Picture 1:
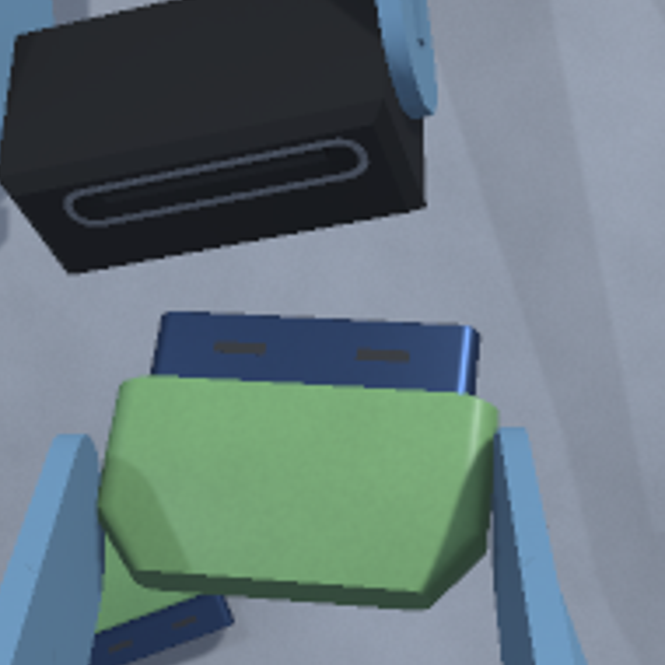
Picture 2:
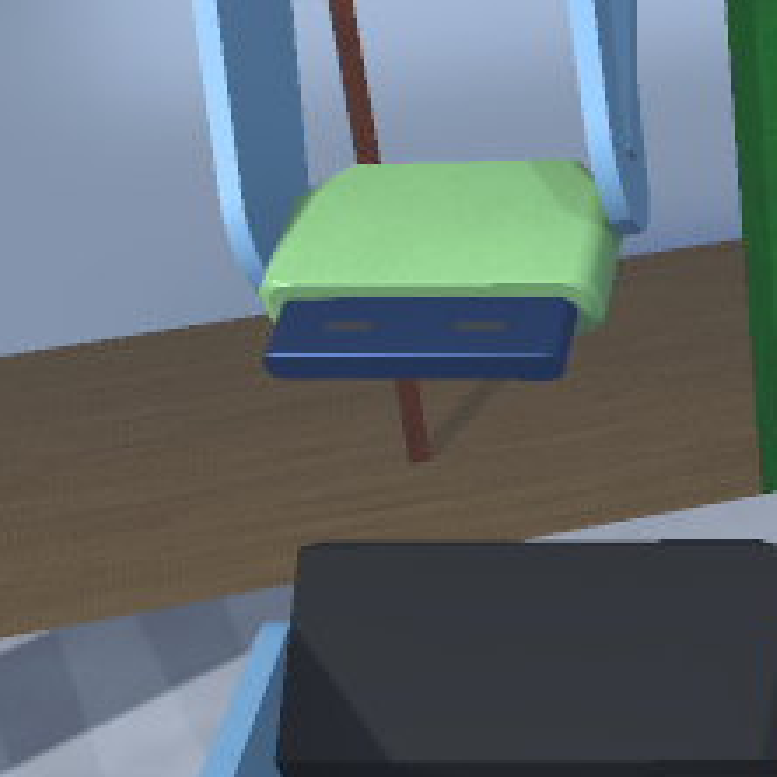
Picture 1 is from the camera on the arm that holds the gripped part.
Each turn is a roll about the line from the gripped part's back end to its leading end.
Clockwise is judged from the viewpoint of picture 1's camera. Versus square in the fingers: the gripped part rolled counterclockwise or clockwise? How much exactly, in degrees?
Counterclockwise, 6 degrees

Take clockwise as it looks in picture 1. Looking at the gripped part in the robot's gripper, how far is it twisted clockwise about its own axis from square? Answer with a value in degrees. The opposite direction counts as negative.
-6

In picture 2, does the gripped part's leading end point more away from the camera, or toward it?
Toward
